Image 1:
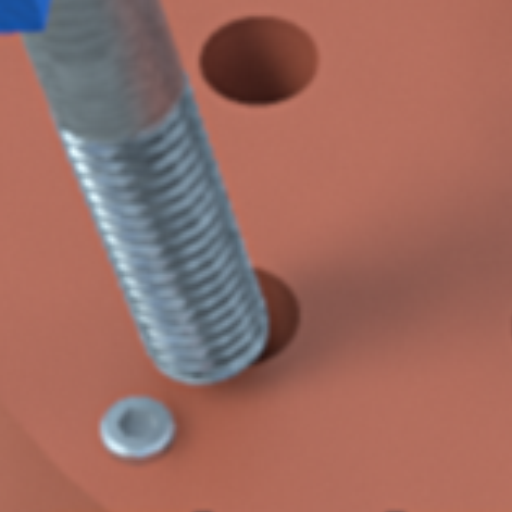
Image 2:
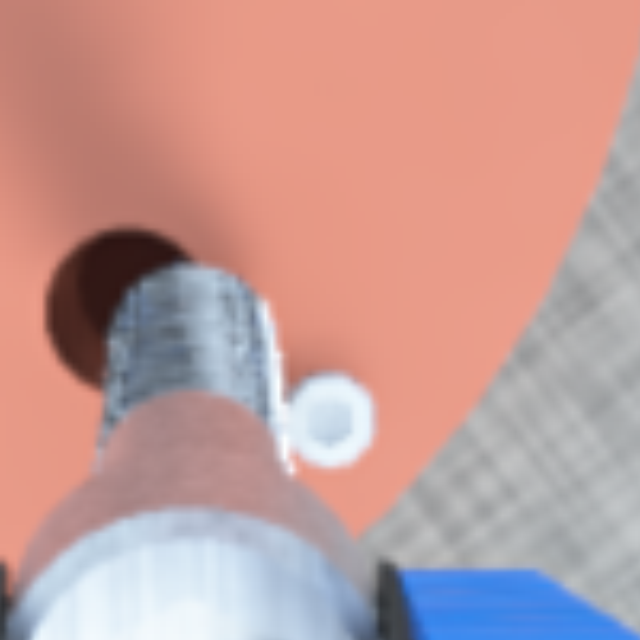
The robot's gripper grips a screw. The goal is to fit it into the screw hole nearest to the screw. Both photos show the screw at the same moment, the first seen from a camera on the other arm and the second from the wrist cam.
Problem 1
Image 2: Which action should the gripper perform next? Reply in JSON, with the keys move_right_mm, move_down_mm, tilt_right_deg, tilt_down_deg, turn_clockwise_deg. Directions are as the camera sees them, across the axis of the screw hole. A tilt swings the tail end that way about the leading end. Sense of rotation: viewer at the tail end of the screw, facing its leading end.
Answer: {"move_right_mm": -4.7, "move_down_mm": -2.0, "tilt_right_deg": -1, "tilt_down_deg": -10, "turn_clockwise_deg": 0}

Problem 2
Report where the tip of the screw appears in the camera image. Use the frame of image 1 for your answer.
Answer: (208, 336)

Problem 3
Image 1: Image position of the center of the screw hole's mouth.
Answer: (236, 315)

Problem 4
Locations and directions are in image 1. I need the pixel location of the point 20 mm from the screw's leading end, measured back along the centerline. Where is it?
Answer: (159, 201)

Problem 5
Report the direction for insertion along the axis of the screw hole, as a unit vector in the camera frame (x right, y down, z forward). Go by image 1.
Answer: [0.02, 0.52, 0.85]

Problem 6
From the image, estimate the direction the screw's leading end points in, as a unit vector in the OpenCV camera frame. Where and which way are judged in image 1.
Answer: [0.19, 0.51, 0.84]

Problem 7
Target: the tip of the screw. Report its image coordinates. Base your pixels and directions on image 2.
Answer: (192, 343)

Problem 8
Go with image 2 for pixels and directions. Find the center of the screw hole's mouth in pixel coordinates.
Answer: (128, 312)

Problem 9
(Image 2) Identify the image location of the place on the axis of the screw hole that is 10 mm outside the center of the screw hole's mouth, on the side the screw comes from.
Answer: (122, 321)

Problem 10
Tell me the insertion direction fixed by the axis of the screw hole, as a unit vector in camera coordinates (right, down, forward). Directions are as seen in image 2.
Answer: [0.02, -0.18, 0.98]

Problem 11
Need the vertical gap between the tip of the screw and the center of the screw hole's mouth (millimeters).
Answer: 3

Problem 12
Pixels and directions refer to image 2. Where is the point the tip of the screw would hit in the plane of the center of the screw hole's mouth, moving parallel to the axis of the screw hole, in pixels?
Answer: (192, 340)

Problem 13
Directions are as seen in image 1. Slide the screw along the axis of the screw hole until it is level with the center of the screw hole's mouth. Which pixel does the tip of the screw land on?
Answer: (210, 354)
